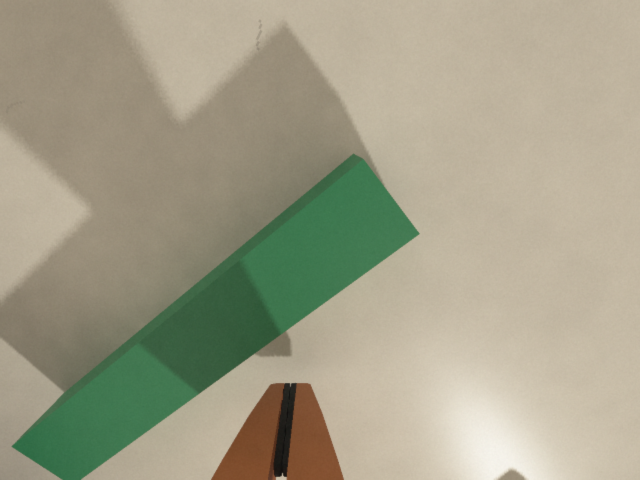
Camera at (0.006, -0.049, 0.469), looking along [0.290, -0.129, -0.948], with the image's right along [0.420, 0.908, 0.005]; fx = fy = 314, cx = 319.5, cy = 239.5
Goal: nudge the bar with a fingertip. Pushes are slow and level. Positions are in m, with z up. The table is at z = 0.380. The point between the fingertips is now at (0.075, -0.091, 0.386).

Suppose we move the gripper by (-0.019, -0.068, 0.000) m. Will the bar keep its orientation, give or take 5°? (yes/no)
no

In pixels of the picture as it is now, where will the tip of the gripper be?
(87, 414)

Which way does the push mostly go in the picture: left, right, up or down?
left

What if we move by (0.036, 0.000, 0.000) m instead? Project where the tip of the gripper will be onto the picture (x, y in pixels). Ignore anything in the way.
(335, 459)

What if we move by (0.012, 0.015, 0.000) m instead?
(348, 397)
